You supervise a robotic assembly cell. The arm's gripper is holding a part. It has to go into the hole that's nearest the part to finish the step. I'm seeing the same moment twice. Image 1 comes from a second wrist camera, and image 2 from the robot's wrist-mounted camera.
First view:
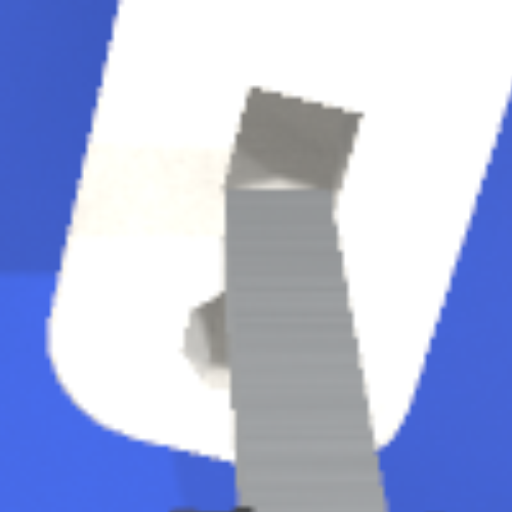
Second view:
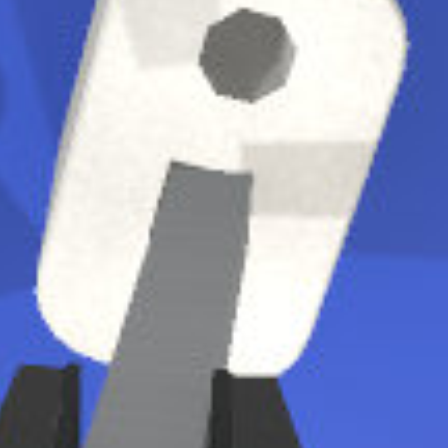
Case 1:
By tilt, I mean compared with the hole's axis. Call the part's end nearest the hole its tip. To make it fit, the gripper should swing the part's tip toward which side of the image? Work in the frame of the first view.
Right
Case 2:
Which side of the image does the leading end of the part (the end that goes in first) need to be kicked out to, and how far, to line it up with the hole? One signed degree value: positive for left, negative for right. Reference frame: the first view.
-6°
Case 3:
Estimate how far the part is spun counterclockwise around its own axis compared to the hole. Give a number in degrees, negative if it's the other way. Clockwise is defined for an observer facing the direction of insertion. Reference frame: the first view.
13
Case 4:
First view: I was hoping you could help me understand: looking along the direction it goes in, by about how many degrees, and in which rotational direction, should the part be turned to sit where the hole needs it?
13° clockwise
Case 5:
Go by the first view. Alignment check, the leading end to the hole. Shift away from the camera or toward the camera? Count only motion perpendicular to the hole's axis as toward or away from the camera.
toward
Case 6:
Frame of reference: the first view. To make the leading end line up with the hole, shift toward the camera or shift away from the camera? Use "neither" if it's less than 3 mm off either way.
toward
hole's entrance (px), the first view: [291, 153]
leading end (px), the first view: [276, 238]
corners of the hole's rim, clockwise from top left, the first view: [249, 85], [363, 114], [332, 219], [221, 191]
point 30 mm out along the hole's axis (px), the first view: [272, 302]
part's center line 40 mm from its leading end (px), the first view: [306, 492]
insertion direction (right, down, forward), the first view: [0.09, -0.50, 0.86]
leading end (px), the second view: [210, 208]
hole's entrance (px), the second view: [200, 209]
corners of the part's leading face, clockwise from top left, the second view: [172, 167], [252, 173], [247, 248], [168, 242]
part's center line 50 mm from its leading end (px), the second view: [160, 416]
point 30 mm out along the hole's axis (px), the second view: [205, 322]
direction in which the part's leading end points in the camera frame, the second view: [0.17, -0.42, 0.89]
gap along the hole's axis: 9 mm
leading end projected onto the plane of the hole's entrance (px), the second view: [208, 177]
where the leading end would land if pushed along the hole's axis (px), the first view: [282, 195]
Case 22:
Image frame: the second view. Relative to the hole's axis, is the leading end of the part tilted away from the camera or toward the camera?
away
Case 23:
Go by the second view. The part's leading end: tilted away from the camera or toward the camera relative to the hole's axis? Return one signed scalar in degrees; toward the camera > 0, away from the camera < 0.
-2
